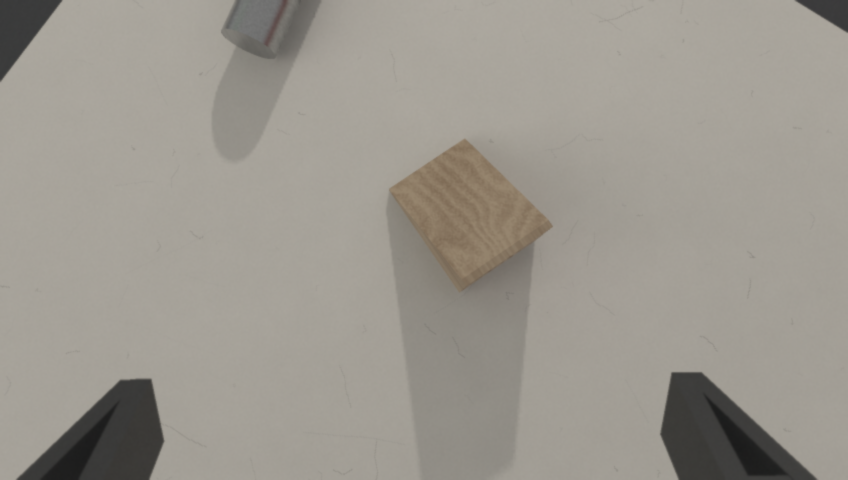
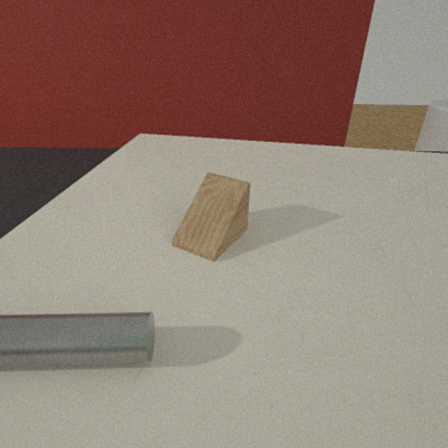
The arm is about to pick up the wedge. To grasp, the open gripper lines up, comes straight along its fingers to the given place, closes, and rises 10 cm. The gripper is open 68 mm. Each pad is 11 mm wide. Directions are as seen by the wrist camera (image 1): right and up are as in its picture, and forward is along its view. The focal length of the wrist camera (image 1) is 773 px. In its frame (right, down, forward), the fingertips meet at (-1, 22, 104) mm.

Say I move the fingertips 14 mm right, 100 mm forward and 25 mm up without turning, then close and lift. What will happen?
It's held firmly, and lifts cleanly.

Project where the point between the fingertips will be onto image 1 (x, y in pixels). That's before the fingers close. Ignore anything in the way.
(471, 230)

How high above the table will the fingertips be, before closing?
20 mm
